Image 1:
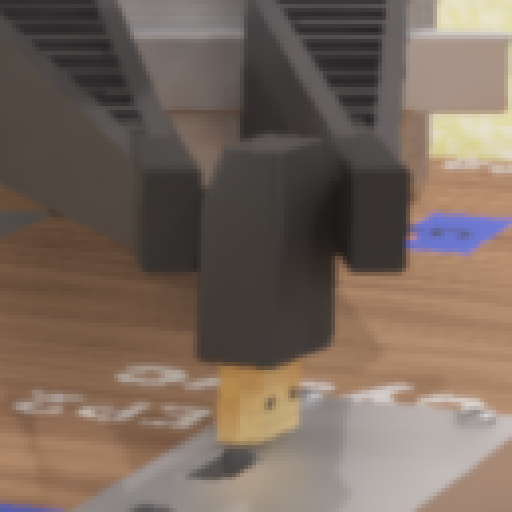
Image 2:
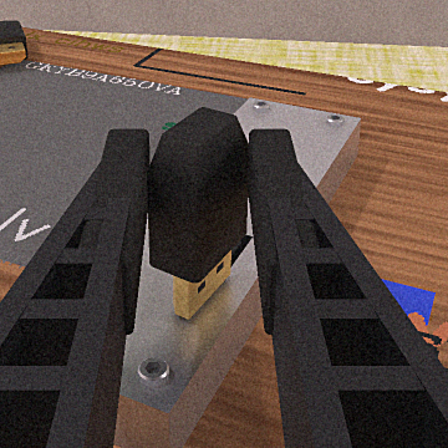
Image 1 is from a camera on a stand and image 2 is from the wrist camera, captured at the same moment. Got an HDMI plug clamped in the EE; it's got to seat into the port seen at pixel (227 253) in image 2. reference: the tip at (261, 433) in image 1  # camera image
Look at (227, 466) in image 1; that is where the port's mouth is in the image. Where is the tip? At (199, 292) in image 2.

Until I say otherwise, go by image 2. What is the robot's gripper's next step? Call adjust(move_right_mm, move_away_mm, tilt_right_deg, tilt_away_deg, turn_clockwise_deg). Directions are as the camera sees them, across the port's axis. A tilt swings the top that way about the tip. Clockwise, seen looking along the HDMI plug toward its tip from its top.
adjust(4.9, 12.4, 0, 1, -6)
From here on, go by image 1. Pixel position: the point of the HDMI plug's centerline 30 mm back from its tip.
(271, 164)
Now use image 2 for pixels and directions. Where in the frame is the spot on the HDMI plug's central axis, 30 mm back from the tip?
(200, 139)
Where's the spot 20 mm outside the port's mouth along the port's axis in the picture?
(228, 160)
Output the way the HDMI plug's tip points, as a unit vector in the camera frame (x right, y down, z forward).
[0.00, 0.90, 0.43]
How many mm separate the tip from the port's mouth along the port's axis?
0.7 mm
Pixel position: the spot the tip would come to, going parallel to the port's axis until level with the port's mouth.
(199, 295)
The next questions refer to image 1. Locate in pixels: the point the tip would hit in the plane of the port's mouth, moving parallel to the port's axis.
(261, 440)
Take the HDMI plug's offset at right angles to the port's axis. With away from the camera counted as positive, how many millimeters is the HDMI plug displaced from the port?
12.9 mm
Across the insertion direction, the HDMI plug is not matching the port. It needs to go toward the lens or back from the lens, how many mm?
Toward the lens, 12.9 mm.
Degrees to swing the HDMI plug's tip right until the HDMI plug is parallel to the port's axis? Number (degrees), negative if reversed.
-1
